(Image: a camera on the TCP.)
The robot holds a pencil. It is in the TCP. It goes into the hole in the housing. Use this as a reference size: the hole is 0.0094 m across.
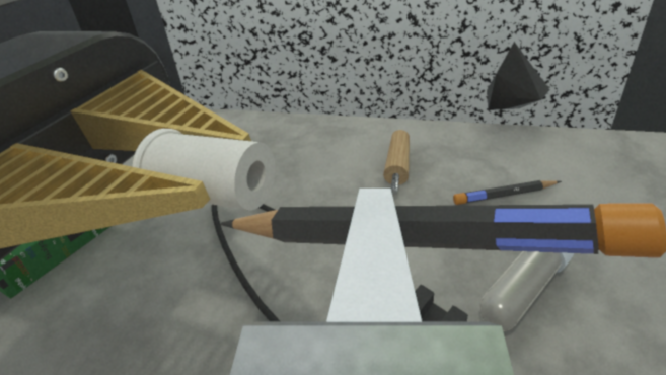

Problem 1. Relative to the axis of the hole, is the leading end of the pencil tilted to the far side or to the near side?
Far side
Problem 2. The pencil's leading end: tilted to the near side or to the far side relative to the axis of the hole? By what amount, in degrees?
Far side, 9°
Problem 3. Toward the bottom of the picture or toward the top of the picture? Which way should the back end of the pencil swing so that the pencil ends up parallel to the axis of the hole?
Down
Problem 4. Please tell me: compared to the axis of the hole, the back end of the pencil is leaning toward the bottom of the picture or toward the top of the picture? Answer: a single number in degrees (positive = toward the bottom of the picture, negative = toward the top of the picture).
-7
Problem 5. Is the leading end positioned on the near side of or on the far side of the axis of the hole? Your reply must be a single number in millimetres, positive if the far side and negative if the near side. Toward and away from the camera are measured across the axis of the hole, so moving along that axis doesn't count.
-13.8
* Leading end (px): [222, 223]
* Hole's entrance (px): [256, 176]
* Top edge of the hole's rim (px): [259, 160]
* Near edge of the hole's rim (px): [247, 173]
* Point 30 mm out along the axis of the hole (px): [346, 188]
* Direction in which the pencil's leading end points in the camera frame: [-0.90, 0.09, 0.42]
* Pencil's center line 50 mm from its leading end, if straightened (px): [404, 256]
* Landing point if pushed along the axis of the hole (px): [215, 222]
